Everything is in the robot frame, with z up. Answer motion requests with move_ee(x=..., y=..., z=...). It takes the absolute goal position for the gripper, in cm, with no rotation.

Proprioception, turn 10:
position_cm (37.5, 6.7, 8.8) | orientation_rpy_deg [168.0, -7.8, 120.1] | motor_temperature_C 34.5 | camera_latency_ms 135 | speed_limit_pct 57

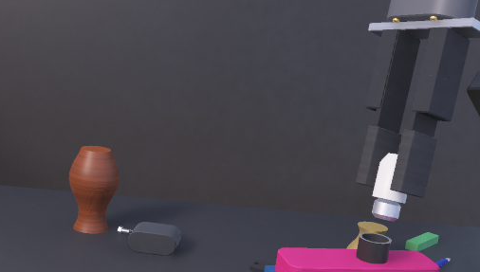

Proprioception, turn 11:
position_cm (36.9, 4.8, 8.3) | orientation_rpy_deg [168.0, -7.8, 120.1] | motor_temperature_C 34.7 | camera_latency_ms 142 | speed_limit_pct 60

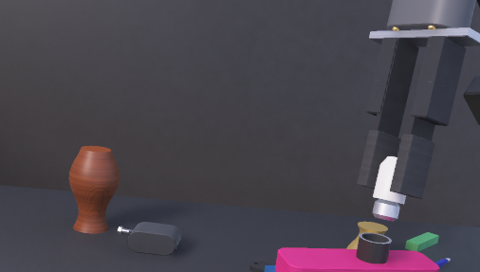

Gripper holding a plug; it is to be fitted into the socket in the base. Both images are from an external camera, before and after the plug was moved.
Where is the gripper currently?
(36.9, 4.8, 8.3)
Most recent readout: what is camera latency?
142 ms
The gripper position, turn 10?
(37.5, 6.7, 8.8)
